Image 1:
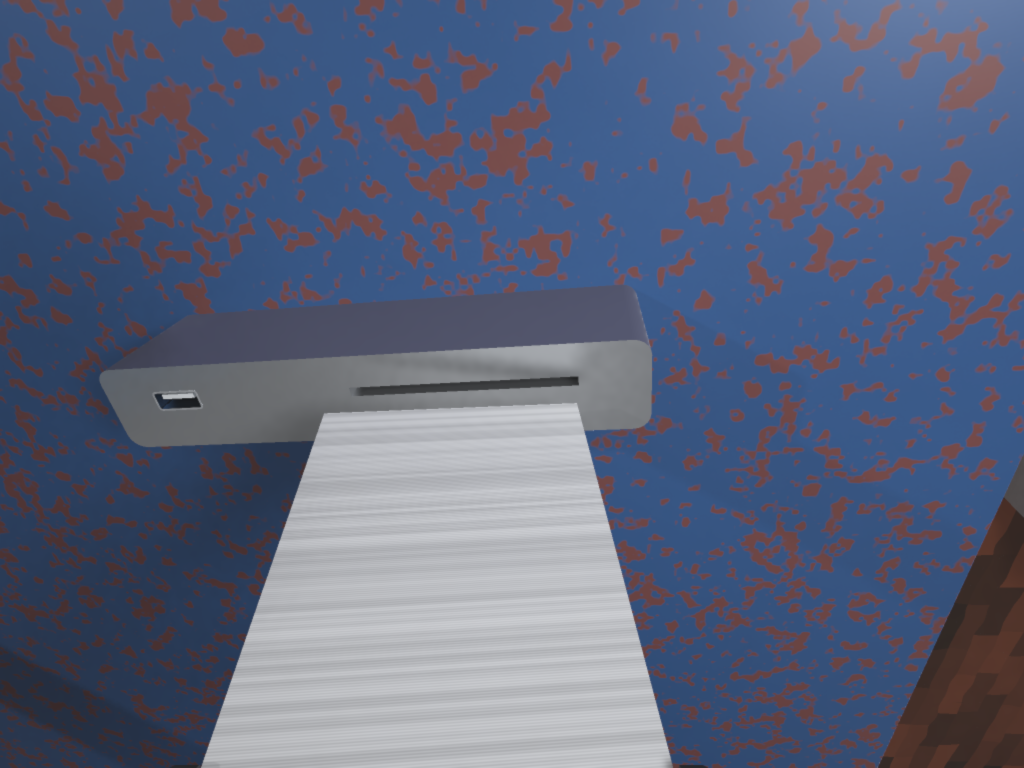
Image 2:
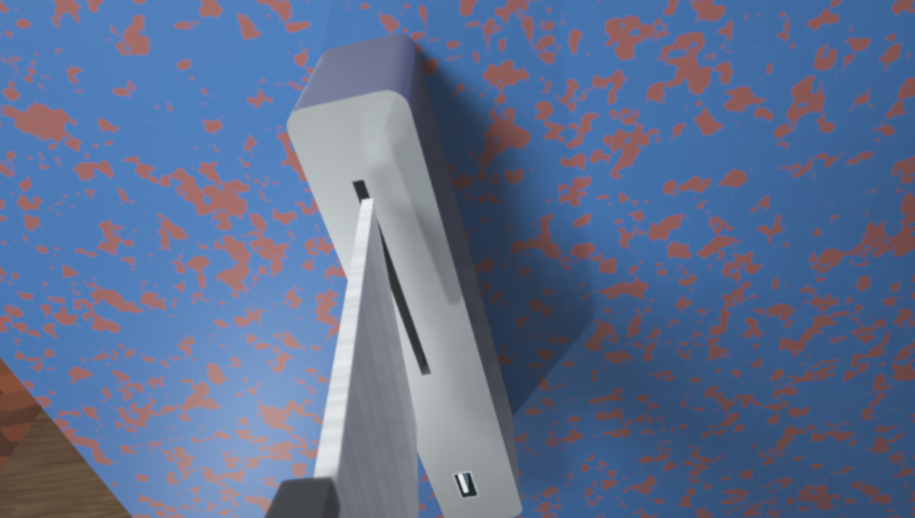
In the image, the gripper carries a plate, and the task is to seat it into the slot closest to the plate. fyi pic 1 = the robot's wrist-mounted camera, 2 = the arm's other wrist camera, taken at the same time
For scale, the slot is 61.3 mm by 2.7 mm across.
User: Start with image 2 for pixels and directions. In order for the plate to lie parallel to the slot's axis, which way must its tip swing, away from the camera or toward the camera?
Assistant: toward
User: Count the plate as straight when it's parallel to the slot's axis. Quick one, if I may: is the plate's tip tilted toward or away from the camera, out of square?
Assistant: Away
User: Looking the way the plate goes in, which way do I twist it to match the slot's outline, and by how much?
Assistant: Counterclockwise, 6°
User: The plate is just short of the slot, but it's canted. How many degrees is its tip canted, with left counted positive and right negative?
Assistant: +2°
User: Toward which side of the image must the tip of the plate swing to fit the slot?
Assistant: Right
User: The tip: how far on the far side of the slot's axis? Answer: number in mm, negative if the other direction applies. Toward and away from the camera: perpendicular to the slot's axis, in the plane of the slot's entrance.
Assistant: +0.1
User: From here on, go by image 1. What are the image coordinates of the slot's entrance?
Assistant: (461, 386)
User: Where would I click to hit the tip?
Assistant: (452, 411)
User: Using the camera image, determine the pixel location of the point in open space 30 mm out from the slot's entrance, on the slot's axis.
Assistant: (437, 455)
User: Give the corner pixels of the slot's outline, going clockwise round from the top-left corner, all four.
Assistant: (348, 387), (578, 376), (578, 385), (351, 396)
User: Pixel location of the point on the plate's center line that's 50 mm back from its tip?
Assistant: (445, 586)
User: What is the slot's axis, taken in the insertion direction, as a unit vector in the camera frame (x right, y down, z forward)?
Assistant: [0.09, -0.50, 0.86]
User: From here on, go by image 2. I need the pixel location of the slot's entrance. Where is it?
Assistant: (396, 288)
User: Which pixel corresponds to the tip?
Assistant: (391, 322)
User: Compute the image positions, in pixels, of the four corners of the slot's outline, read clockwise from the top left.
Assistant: (352, 181), (363, 179), (431, 373), (422, 375)
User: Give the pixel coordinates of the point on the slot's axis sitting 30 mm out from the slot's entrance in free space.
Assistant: (386, 378)
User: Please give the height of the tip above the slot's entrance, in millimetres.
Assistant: 12.5 mm
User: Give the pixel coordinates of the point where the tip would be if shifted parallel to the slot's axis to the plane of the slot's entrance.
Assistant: (395, 288)
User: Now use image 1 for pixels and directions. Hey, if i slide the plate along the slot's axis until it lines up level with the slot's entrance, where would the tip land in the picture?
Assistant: (461, 386)
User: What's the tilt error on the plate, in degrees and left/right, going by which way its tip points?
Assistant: 10° left
